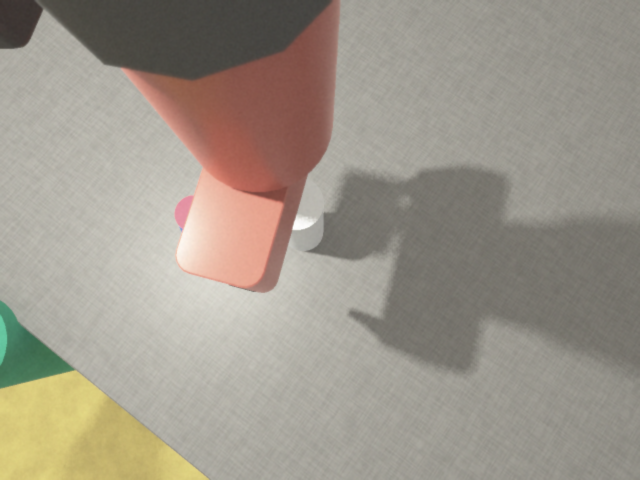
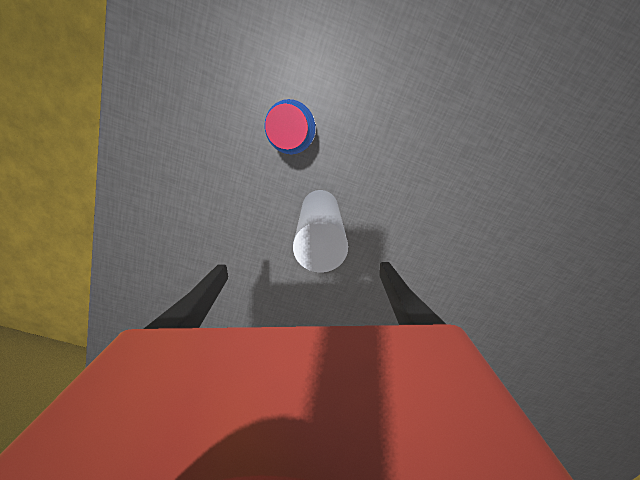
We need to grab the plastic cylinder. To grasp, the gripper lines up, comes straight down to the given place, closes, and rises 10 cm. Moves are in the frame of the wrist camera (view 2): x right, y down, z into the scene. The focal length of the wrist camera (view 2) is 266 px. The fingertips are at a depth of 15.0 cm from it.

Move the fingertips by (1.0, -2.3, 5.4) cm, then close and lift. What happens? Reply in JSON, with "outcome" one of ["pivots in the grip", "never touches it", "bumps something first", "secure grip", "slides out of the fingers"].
{"outcome": "secure grip"}

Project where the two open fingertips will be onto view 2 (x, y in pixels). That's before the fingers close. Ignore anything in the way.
(265, 233) and (377, 231)

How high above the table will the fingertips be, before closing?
8.0 cm
